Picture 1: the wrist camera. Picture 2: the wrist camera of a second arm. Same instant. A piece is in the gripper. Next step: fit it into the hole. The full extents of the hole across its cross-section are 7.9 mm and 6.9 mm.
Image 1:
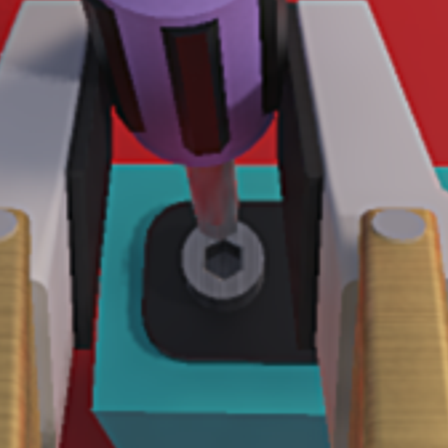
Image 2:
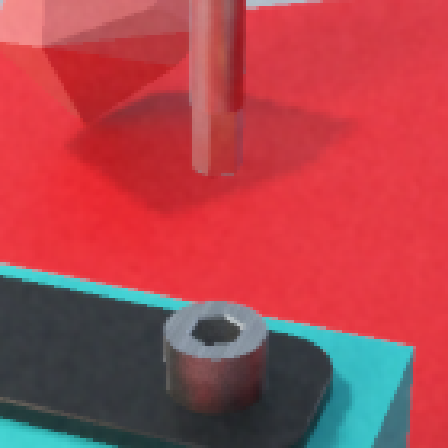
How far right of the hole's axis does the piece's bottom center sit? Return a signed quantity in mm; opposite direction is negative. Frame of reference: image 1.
-0.1
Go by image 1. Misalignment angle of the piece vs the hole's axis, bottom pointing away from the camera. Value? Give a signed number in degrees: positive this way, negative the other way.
0
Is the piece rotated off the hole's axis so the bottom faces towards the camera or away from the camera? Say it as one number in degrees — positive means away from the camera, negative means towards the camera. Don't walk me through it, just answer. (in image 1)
0
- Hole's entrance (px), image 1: (222, 257)
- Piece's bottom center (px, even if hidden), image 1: (218, 221)
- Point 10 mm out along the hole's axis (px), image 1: (221, 242)
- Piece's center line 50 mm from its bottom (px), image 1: (202, 108)
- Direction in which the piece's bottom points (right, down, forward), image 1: [0.06, 0.48, 0.87]
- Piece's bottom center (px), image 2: (217, 167)
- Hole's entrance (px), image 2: (215, 329)
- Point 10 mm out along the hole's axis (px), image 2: (215, 271)
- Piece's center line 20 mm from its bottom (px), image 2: (218, 34)
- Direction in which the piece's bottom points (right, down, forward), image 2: [0.02, 0.89, 0.46]
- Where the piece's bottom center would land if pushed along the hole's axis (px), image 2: (219, 323)
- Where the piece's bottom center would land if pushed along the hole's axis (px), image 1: (222, 265)
